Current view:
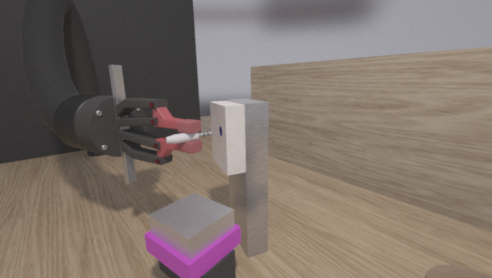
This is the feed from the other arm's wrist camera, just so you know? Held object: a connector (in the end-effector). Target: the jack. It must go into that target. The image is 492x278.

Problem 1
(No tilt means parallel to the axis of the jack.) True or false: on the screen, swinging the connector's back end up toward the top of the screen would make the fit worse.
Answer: False
